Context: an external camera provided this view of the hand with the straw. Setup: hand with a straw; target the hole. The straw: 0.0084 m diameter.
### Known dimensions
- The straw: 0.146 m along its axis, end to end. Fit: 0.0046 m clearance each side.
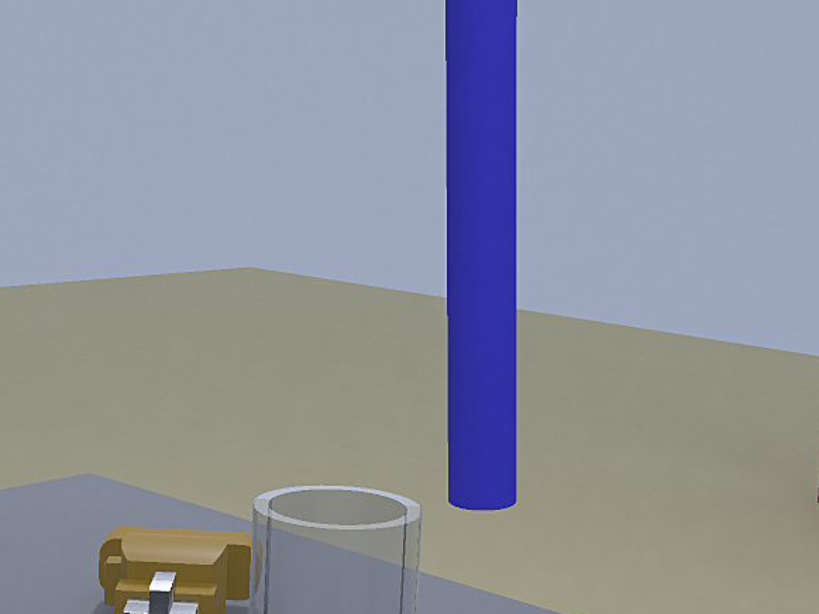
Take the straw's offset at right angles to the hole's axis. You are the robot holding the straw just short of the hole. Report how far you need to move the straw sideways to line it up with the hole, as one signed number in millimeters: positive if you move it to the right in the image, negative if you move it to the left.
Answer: -18 mm
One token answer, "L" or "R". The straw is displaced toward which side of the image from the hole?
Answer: R
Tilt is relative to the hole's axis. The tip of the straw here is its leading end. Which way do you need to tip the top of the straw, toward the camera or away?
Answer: away
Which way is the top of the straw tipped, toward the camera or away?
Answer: toward
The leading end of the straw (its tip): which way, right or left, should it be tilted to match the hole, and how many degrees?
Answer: Left, 3.3°
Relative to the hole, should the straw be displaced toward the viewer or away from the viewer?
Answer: Away from the viewer
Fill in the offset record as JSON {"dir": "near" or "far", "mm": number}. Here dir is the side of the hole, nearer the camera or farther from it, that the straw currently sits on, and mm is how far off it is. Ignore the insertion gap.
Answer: {"dir": "near", "mm": 2}
